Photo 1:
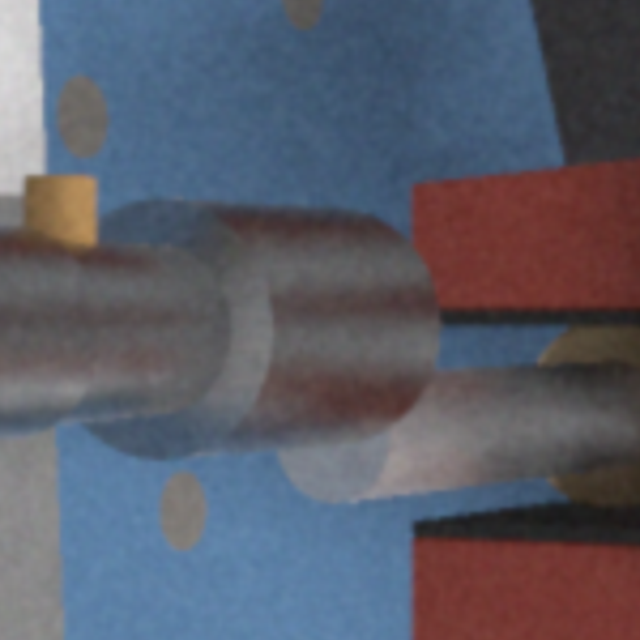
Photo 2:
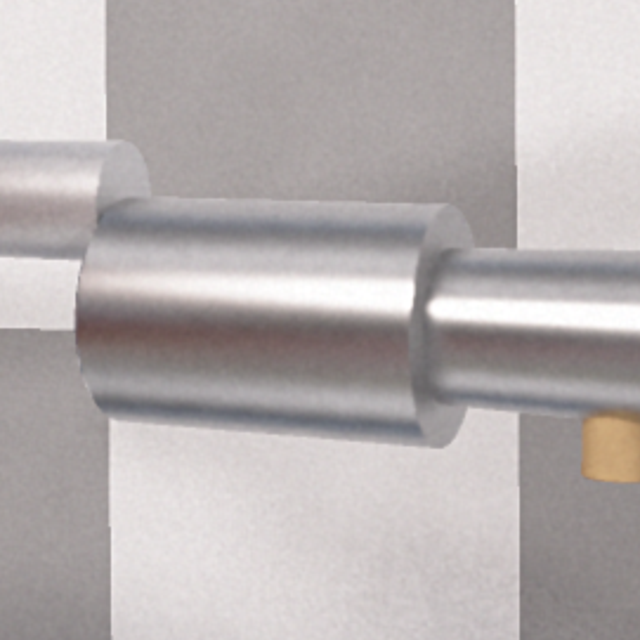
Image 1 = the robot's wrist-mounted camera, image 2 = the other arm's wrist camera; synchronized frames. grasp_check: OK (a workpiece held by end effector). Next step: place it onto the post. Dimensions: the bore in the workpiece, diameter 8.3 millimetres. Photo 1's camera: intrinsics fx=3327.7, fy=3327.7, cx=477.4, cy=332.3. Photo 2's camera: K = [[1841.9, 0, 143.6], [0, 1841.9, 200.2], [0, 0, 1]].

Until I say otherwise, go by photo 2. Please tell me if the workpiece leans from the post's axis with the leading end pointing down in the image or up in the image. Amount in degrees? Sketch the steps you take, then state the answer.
Leading end at [125, 308]
20 mm back along its center line: [435, 325]
If it were straight, that would be at [435, 325]
The difference has a component of 0.0 px up in the image
At about 17.37 px/mm, that's 0.0 / 17.37 = 0.0 mm
Its tail end leans asin(0.0 / 20) = 0° that way
Final answer: 0 degrees

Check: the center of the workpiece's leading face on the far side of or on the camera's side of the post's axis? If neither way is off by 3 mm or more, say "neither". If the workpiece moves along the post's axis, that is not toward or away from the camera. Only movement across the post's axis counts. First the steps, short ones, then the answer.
Photo 2: leading end at [125, 308], post at [124, 201]
Photo 1: leading end at [335, 326], post at [332, 438]
Let g be the gap along the axis, d the offset away from photo 2's camera, and s the offset downward in photo 2
s ≈ 6.7 mm
In photo 2 it looks 0.3 mm out along the axis: 0.89 g + 0.45 d - 0.01 s = 0.3
In photo 1 it looks -0.7 mm out along the axis: 0.46 g + 0.88 d - 0.11 s = -0.7
Solving: g = 0.5 mm, d = -0.2 mm
Final answer: neither
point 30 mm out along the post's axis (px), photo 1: [61, 461]
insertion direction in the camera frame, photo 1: [0.42, -0.01, 0.91]
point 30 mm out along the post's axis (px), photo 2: [605, 214]
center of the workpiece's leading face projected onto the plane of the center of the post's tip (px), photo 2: [117, 308]
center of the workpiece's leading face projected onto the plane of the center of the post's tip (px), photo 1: [340, 326]
